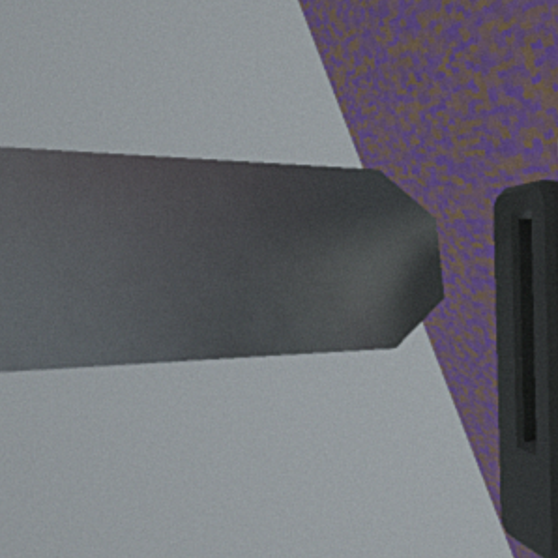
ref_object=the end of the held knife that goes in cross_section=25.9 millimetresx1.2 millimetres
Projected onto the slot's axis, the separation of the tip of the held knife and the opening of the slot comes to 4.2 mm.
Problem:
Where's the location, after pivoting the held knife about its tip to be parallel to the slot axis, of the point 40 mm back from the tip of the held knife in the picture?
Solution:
(123, 261)
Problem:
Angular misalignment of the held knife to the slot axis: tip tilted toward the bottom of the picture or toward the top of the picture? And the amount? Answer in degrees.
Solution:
0°
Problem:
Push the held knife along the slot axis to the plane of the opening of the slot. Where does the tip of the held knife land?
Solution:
(467, 258)
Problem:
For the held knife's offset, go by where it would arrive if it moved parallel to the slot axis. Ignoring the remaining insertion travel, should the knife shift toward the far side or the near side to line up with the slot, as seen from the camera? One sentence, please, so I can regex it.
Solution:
It should shift toward the near side.
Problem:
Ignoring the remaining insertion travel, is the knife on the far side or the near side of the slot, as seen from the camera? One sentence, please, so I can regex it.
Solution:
It is on the far side.
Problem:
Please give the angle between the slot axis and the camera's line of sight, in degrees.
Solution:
66°
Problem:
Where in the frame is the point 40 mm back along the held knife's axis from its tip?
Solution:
(123, 258)
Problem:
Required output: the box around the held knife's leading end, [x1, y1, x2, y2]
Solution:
[434, 218, 444, 298]
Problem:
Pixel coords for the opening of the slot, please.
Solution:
(523, 332)
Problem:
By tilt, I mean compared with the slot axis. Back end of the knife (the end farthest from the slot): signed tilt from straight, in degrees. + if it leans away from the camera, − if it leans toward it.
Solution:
-4°
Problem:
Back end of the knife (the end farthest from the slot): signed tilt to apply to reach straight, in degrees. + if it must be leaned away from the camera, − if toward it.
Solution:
4°
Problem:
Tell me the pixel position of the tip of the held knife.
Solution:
(439, 258)
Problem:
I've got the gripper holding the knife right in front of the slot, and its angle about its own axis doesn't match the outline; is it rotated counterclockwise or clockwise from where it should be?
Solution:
It's rotated 13° counterclockwise from where it should be.
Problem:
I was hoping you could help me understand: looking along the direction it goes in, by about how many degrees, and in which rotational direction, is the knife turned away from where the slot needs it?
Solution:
13° counterclockwise
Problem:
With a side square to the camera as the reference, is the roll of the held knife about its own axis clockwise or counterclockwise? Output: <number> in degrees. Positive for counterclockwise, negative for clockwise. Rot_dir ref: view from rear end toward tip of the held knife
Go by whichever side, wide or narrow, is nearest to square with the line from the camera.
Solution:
14
